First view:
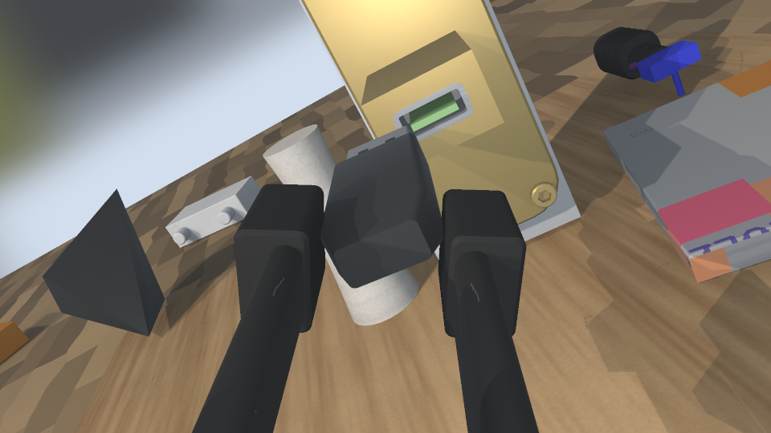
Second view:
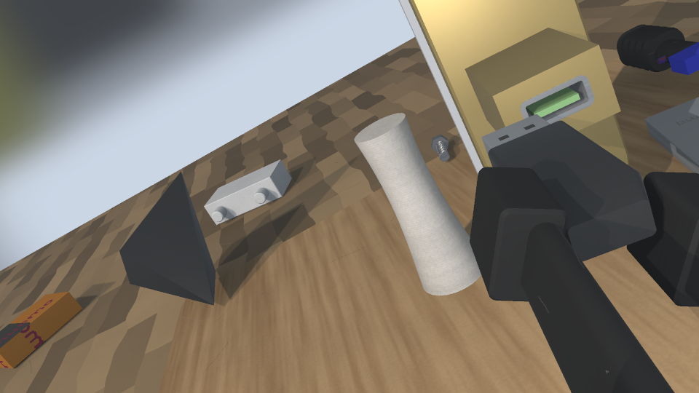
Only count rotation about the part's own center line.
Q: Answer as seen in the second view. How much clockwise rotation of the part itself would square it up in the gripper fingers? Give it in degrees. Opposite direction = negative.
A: +25
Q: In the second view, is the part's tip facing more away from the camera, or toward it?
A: away
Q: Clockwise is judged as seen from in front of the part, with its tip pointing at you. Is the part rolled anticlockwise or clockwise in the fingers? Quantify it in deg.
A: clockwise, 25°
